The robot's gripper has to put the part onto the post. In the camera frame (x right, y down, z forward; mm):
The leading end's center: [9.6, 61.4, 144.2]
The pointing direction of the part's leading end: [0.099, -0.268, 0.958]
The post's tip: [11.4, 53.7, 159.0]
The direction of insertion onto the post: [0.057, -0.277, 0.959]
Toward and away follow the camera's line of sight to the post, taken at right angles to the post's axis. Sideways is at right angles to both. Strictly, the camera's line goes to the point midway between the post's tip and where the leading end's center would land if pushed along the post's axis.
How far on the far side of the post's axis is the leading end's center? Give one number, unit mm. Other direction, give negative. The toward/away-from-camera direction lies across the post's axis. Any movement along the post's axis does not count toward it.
3.2

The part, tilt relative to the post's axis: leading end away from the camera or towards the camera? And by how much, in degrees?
1 deg away

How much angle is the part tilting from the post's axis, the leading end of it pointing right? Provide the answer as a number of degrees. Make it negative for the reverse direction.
2

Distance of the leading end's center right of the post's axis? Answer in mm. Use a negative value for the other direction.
-1.1
